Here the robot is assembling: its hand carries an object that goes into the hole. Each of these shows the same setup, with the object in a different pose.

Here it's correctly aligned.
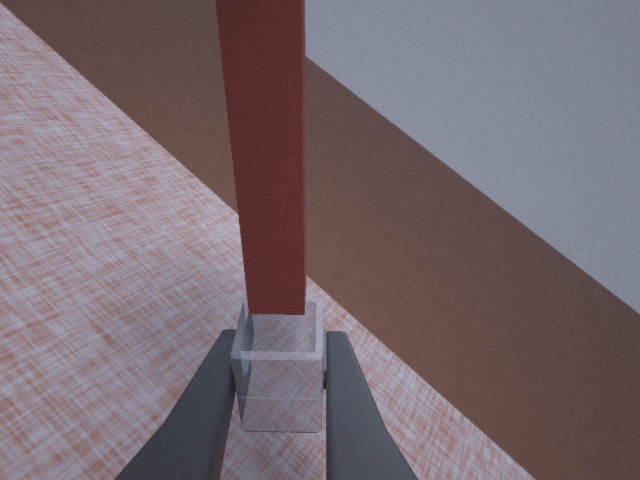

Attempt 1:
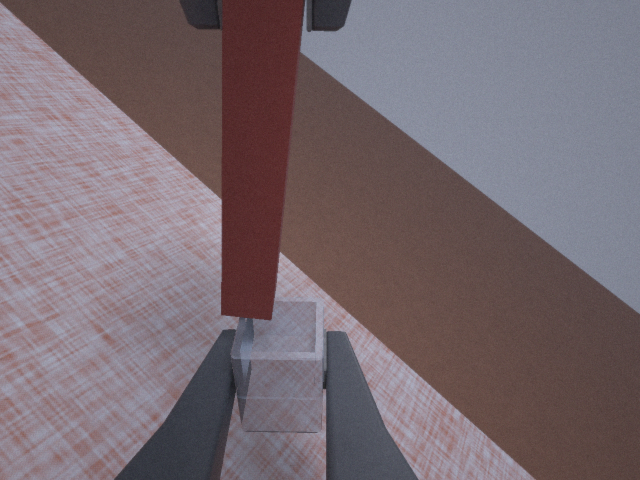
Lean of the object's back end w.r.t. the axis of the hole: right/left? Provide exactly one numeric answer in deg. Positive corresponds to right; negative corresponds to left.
6.6
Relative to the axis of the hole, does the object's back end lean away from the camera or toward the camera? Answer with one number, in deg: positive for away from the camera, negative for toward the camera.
-2.6
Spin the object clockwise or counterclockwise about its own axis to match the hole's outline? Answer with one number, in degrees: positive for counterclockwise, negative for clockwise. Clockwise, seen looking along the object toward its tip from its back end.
0.0
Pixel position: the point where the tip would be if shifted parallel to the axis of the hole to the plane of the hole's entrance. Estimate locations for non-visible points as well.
[250, 303]
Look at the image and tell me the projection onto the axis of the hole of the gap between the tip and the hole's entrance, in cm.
0.12 cm

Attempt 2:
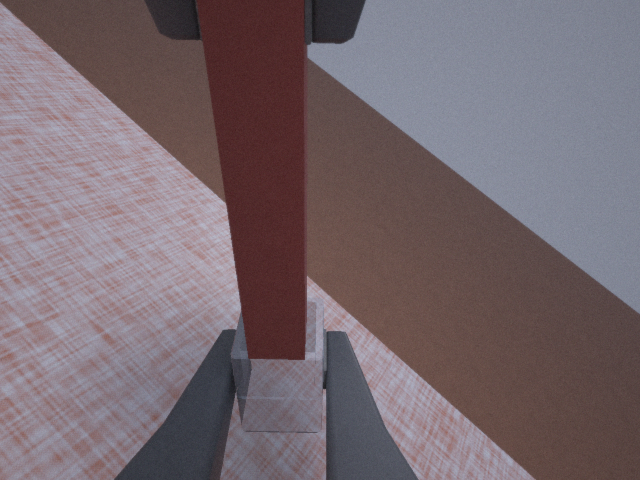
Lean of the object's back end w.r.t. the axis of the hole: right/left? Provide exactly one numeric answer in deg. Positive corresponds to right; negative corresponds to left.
-0.3
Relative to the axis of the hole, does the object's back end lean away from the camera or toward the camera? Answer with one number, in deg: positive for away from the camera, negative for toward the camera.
-6.0
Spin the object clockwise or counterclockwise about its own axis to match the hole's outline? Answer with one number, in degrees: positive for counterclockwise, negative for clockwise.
0.0
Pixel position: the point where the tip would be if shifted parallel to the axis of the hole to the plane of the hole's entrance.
[279, 344]
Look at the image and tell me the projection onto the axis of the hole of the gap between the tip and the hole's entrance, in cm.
0.28 cm

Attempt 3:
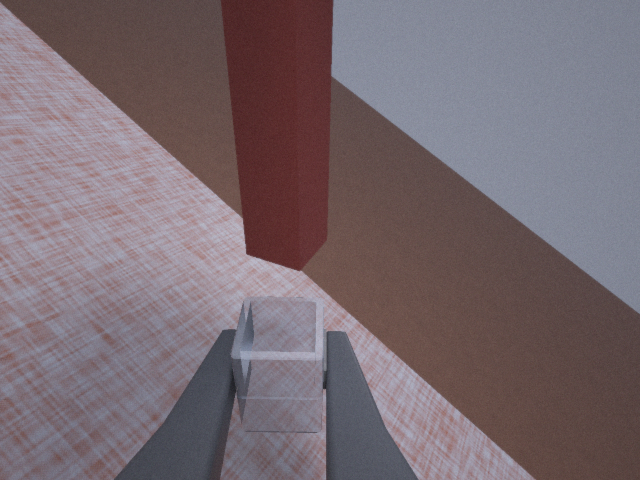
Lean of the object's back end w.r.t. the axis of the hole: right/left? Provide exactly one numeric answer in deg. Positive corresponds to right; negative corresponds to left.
0.0
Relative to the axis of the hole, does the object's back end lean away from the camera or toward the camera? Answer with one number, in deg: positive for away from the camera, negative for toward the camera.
0.0
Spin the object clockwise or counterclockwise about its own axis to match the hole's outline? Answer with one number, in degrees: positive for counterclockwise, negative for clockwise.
25.4
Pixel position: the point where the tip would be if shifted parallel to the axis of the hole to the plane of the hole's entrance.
[290, 331]
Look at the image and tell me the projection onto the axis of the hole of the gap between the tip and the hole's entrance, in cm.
2.80 cm

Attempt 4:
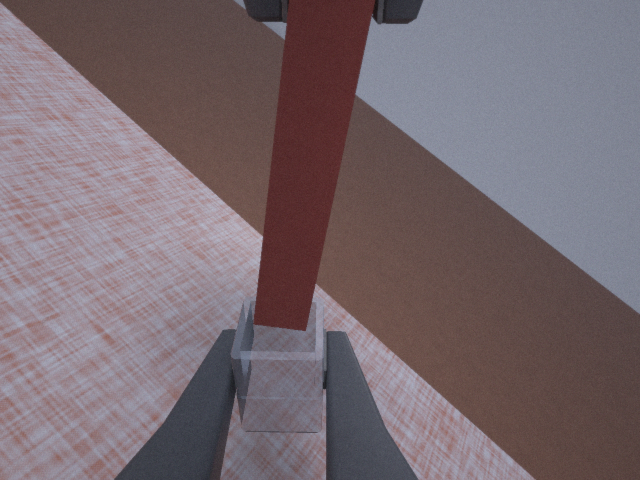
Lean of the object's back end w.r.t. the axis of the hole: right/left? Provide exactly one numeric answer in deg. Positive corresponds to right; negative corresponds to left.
8.6
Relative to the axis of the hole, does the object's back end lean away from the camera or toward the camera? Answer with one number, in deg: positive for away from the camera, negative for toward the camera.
-1.5
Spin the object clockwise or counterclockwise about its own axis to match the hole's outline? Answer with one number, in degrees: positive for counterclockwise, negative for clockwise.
0.0
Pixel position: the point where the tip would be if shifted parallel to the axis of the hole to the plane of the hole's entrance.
[282, 319]
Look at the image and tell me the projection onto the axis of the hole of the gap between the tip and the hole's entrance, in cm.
0.35 cm

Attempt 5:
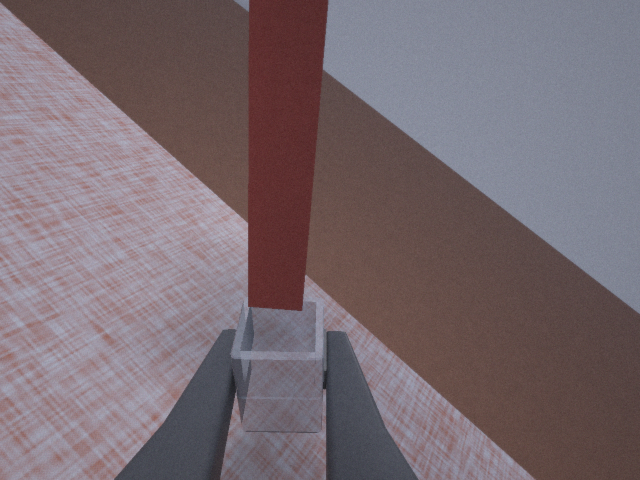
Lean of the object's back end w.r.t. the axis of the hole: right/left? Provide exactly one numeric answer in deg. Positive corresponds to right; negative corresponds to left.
4.6
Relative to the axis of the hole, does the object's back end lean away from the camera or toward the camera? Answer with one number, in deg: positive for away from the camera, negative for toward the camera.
2.9
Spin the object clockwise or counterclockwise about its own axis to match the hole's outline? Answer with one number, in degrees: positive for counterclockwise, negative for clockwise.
0.5
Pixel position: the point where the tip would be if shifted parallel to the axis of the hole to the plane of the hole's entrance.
[279, 317]
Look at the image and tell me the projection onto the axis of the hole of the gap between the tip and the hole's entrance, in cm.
0.93 cm

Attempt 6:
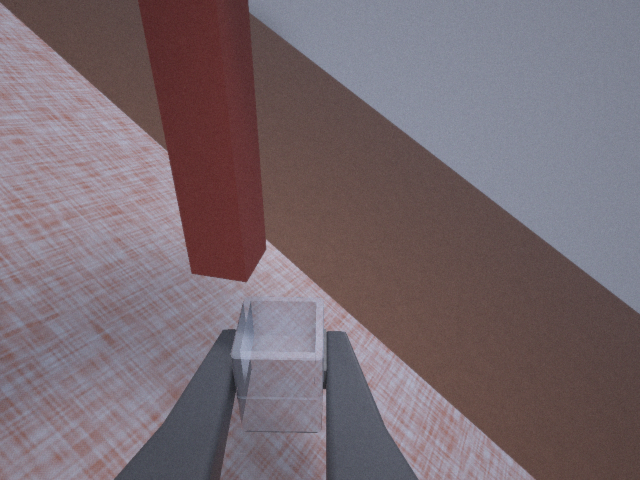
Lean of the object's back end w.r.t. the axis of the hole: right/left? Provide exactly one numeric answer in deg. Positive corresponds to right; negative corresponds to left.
-0.2
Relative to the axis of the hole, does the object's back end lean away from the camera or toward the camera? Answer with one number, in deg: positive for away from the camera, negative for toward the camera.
0.5
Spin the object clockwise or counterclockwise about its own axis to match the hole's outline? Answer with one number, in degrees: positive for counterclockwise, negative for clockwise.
12.5
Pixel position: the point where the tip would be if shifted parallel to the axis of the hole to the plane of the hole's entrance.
[238, 324]
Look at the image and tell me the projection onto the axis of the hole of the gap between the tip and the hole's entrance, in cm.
2.19 cm

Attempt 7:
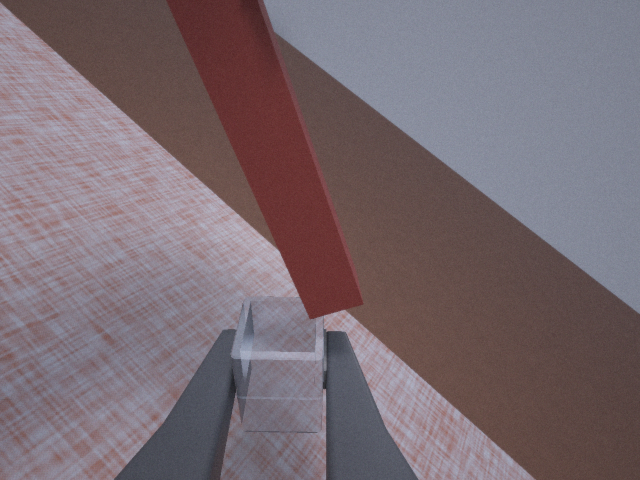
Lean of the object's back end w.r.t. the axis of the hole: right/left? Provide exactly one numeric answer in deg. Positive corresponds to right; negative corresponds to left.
-18.4
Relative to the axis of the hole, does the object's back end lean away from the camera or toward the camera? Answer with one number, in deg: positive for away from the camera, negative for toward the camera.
1.1
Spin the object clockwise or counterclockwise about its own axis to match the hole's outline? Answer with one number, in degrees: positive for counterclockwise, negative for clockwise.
-4.4
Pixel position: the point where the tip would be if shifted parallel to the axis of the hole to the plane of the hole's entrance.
[333, 325]
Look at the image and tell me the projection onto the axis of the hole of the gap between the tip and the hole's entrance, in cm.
1.14 cm
